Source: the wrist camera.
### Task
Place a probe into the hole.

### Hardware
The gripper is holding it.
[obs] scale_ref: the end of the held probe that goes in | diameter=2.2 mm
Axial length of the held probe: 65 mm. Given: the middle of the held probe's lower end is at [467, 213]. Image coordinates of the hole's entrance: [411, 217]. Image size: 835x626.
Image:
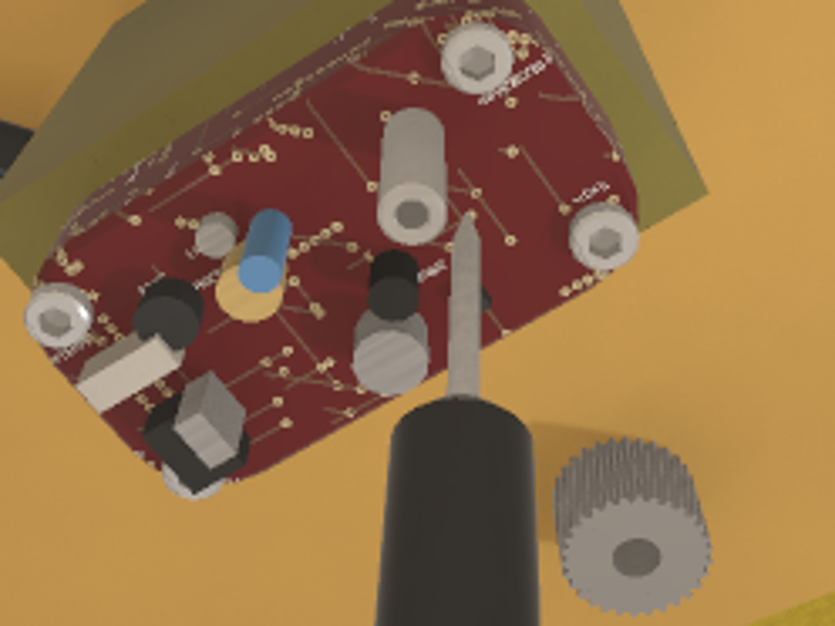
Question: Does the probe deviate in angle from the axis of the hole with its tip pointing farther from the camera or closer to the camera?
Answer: Closer
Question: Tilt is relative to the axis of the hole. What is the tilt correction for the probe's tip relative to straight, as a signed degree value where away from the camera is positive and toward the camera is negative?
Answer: +12°
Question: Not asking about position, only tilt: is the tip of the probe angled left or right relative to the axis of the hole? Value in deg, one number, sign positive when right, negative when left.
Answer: 3
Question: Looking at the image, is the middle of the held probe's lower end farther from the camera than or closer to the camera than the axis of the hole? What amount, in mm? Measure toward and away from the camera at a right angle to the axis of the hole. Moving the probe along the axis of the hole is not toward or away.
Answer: Closer, 1.4 mm
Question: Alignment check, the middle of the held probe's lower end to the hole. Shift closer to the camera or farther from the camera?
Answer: Farther
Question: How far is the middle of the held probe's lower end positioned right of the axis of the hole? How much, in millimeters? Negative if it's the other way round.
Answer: 4.5
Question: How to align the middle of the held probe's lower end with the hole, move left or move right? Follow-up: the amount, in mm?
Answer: Left, 4.5 mm
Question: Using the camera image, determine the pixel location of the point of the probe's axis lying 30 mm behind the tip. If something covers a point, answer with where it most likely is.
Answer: [459, 563]
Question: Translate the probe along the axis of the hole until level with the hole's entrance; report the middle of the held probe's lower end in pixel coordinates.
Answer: [466, 200]
